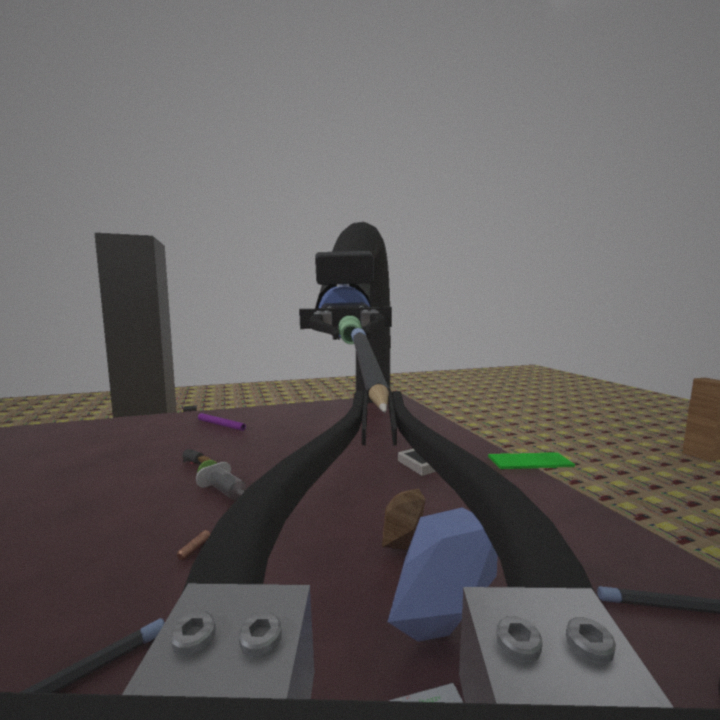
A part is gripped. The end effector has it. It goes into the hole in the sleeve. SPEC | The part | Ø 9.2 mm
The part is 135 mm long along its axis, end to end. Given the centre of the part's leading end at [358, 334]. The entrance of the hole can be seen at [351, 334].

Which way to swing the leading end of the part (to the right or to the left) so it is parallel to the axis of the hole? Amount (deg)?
Right, 2 degrees

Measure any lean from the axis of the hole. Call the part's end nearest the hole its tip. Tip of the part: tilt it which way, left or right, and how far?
2° to the right

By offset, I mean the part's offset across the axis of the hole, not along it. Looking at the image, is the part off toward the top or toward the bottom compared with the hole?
It's off toward the top of the image.

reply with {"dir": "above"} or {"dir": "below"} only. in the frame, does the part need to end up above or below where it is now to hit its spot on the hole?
{"dir": "below"}

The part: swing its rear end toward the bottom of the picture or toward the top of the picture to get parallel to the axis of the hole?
Up

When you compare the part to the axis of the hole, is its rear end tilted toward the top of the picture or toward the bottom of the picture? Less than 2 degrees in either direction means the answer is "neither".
Down
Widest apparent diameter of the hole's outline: 16 px
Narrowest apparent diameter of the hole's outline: 16 px
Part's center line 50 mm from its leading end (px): [364, 352]
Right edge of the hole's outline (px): [359, 334]
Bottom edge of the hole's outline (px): [351, 342]
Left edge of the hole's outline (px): [343, 334]
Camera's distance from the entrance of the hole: 28.2 cm
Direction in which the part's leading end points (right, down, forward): [-0.07, -0.27, 0.96]

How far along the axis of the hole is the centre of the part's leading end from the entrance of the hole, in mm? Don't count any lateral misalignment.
Hard to tell when looking along the axis: probably 0 to 27 mm. A look from the side would settle it.
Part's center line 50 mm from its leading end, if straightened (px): [361, 347]
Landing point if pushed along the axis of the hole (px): [357, 331]
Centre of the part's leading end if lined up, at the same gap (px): [351, 337]
